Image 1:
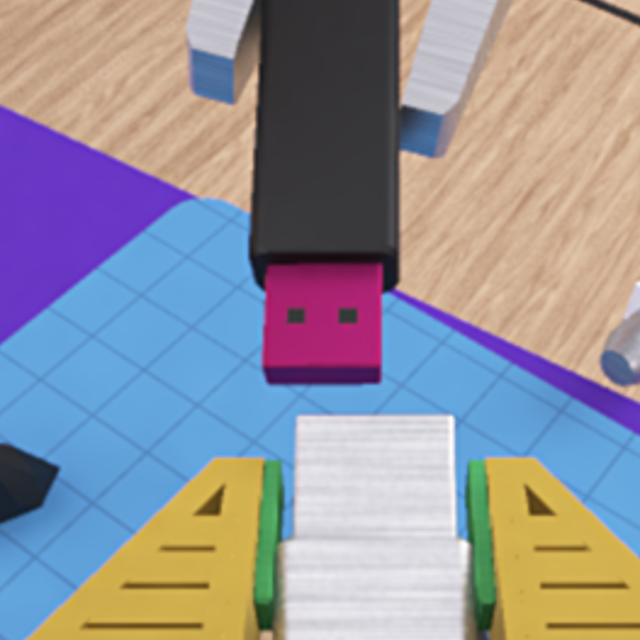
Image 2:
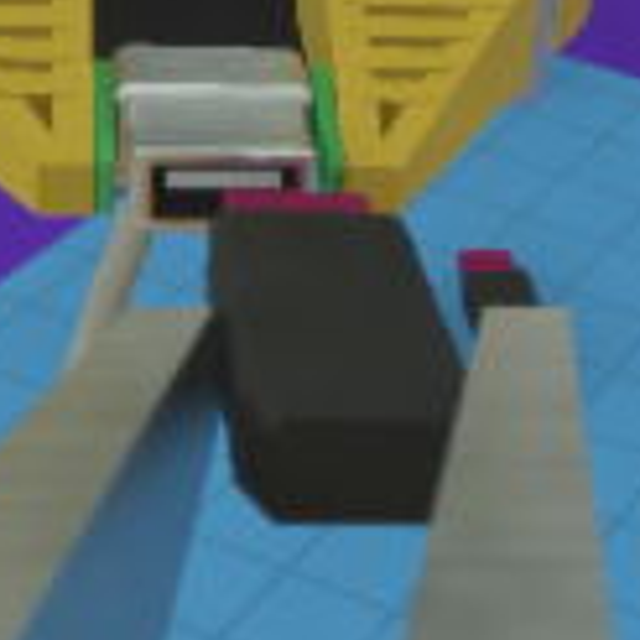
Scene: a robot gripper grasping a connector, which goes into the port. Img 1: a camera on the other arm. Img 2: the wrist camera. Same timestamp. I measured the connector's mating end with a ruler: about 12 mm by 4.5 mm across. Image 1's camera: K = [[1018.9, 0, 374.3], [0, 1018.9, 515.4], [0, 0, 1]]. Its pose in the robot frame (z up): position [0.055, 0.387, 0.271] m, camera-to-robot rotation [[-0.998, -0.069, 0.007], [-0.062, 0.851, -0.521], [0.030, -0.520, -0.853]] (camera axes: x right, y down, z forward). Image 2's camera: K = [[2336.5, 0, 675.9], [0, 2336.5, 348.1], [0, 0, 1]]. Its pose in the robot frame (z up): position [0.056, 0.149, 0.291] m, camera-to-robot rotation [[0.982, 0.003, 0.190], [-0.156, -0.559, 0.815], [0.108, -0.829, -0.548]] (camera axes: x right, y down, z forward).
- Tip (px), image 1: (322, 376)
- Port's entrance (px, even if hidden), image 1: (374, 430)
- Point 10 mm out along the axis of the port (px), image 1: (374, 343)
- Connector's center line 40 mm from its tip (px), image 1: (331, 60)
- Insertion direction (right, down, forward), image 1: [0.00, 0.93, -0.36]
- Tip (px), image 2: (294, 215)
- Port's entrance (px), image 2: (224, 192)
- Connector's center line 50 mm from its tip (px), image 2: (359, 453)
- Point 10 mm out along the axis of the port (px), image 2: (233, 234)
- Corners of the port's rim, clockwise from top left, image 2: (150, 164), (299, 165), (297, 220), (149, 219)
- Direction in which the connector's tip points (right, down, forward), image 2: [-0.23, -0.36, 0.90]
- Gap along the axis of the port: 6.0 mm
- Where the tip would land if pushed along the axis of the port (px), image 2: (287, 191)
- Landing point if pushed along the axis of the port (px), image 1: (321, 429)

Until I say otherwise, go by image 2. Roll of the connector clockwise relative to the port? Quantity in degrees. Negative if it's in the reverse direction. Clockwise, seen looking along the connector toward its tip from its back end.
2

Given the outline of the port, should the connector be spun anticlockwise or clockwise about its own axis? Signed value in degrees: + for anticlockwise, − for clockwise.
2

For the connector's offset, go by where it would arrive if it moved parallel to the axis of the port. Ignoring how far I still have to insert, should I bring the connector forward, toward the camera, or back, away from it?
I should bring it forward.

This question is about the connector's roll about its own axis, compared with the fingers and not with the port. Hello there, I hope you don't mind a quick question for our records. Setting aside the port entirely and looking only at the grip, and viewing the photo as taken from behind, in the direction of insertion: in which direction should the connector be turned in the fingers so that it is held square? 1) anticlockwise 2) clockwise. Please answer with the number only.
1

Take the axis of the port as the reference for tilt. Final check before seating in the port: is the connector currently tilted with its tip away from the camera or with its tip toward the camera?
It is tilted with its tip 3° away from the camera.

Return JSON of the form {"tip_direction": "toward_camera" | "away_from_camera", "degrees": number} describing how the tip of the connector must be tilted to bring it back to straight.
{"tip_direction": "toward_camera", "degrees": 3}
